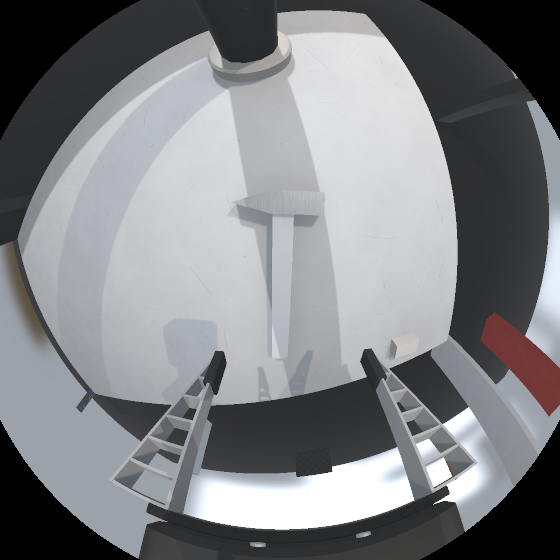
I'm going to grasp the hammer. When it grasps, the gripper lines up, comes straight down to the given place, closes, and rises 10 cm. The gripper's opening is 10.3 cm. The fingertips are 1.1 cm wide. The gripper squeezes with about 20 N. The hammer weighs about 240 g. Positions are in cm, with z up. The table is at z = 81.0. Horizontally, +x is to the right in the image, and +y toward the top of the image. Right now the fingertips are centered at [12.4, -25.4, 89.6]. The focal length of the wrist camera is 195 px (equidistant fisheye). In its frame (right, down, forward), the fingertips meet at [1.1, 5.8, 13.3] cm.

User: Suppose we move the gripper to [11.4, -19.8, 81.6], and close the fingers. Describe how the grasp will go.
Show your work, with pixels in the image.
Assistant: Open fingertips: [229, 256] and [333, 256]
Their height above the table: 0.6 cm
Way in: clear.
The fingers overlap it by 0.9 cm from their tips.
Width at the pads: 1.8 cm
Once gripped, the pads press on it head-on.
Weight: about 240 g
Center of mass: [285, 214], 4.0 cm horizontally from the middle of where it's gripped
The pads can hold that.
Answer: It's held firmly, and lifts cleanly.

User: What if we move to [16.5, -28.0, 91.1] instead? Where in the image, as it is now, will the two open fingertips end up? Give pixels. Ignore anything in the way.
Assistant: [280, 396] and [401, 382]

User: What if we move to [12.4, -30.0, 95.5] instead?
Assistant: [221, 453] and [365, 448]
